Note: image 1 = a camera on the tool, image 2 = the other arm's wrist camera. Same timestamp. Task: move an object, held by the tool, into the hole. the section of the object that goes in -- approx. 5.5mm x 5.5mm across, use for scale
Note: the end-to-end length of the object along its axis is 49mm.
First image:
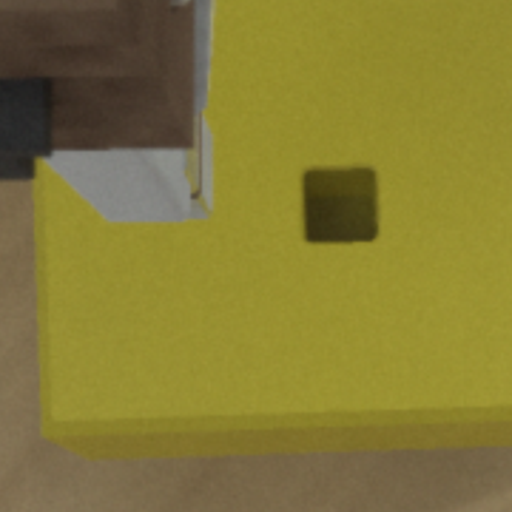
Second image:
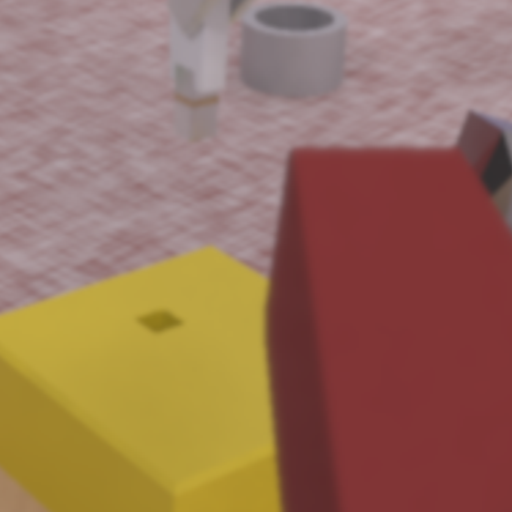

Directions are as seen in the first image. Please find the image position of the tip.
(170, 176)
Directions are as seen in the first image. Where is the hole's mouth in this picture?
(340, 205)
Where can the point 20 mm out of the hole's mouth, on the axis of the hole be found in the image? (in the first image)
(339, 130)
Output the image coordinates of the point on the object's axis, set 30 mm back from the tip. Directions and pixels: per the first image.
(64, 7)
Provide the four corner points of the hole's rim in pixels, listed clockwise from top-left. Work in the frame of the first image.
(301, 169), (375, 166), (378, 240), (304, 243)
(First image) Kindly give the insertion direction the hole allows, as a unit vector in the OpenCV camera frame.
[0.00, -0.01, 1.00]
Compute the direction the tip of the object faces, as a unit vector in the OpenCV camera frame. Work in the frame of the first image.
[0.04, -0.04, 1.00]
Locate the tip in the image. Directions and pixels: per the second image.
(195, 134)
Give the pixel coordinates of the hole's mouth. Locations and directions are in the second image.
(159, 320)
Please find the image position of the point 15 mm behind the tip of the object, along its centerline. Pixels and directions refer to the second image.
(198, 47)
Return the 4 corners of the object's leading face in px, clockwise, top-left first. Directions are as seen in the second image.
(172, 132), (198, 126), (218, 136), (191, 142)
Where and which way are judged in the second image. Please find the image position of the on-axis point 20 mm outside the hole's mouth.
(161, 213)
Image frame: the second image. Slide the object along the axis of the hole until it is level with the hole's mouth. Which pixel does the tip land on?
(190, 290)
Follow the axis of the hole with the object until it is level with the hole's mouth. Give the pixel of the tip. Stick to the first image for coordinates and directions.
(212, 274)
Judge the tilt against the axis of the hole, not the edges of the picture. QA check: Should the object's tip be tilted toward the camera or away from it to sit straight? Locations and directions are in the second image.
The tip should be tilted 3° away from the camera.
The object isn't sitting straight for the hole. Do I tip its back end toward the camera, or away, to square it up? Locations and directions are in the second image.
Toward
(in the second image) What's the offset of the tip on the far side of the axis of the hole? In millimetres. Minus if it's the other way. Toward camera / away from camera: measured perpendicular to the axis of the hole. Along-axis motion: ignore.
+10.9
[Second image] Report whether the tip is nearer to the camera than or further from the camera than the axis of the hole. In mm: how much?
Further, 10.9 mm
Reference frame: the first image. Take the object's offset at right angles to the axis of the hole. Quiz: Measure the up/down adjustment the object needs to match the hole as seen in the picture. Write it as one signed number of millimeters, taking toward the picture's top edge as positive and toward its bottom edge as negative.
+5.8 mm
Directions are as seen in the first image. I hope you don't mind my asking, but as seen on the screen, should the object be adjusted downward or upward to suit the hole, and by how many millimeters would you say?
Upward, 5.8 mm
